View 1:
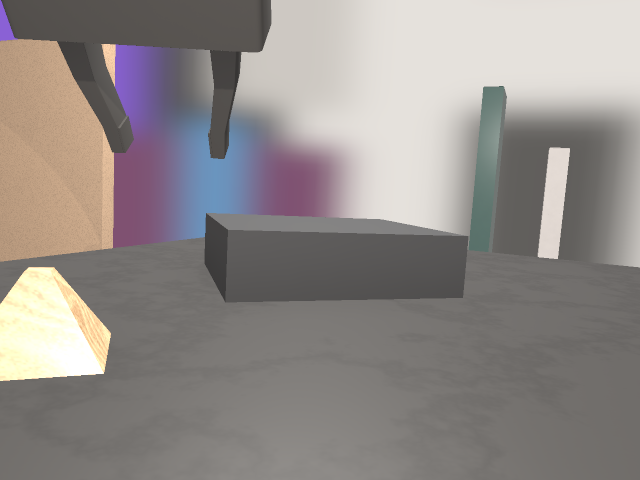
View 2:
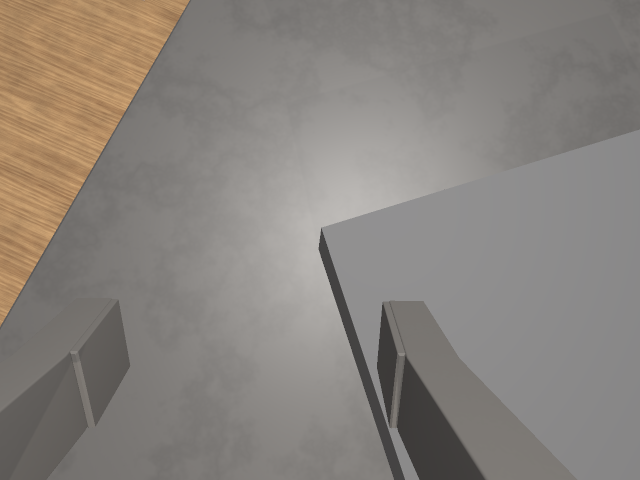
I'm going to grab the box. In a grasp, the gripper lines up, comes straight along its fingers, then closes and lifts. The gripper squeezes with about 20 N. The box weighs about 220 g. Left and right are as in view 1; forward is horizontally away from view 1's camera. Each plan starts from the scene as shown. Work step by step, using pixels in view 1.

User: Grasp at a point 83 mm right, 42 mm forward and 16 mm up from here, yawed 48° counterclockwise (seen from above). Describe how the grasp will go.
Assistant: Open fingertips: [261, 134] and [315, 142]
Their height above the table: 106 mm
Way in: clear.
Between the pads: nothing. They close 72 mm short of it.
Answer: The fingers miss it, and close on air.

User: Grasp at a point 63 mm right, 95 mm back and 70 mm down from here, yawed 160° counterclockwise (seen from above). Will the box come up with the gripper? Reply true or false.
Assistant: Open fingertips: [185, 264] and [281, 277]
Their height above the table: 20 mm
Way in: clear.
The fingers overlap it by 34 mm from their tips.
They meet a corner or a slope.
That's too steep for friction to hold.
Answer: false
